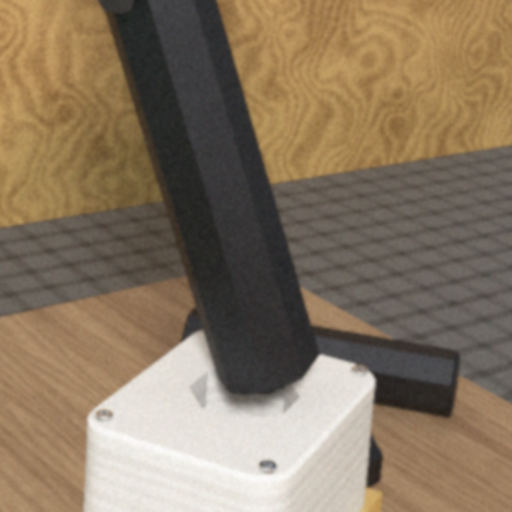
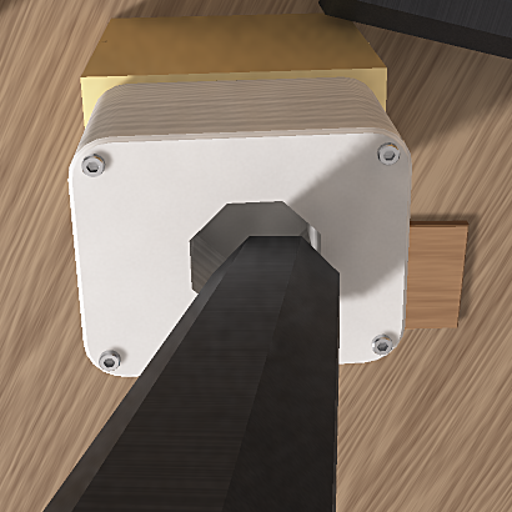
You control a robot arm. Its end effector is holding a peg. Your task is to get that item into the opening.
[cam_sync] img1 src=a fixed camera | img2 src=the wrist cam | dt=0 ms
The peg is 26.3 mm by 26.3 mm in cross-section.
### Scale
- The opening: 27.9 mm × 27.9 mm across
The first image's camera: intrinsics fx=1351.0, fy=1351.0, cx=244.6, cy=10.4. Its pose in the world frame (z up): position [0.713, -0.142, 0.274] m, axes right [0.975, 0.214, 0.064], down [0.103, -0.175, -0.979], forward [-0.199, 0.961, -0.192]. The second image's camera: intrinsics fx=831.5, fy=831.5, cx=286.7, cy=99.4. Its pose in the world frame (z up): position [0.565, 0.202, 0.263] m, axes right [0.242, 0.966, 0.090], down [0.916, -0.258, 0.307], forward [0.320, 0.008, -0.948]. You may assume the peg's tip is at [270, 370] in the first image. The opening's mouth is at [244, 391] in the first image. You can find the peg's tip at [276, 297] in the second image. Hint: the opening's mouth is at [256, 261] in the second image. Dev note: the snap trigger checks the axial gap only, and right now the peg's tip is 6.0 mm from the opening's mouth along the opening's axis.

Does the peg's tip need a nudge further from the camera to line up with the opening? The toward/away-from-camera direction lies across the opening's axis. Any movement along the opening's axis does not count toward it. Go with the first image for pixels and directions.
No
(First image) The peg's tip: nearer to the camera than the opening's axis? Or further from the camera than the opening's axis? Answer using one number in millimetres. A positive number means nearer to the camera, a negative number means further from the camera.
-1
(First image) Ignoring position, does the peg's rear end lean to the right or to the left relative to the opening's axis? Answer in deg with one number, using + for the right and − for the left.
-19.4
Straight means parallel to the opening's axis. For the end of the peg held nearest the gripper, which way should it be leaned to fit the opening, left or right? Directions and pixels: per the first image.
right
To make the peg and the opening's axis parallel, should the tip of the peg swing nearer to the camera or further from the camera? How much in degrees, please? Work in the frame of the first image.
Nearer, 1.3°
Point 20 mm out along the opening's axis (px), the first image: [249, 322]
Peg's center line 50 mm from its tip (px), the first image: [218, 199]
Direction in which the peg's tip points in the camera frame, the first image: [0.27, 0.94, 0.19]
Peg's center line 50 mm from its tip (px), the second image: [249, 381]
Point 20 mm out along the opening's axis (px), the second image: [261, 313]
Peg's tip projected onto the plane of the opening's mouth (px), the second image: [274, 282]
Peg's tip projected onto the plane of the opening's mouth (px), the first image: [268, 391]
